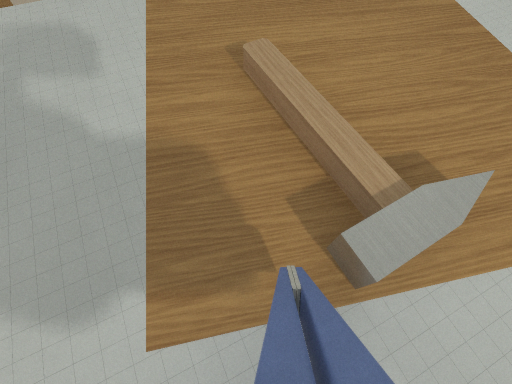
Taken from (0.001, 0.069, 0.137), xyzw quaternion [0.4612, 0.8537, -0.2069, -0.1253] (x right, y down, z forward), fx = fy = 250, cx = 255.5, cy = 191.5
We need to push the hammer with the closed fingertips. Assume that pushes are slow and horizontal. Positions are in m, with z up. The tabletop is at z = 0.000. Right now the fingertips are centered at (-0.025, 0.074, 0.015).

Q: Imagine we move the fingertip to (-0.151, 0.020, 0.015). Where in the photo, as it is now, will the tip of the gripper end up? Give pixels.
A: (309, 84)

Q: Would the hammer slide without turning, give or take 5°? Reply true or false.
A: false
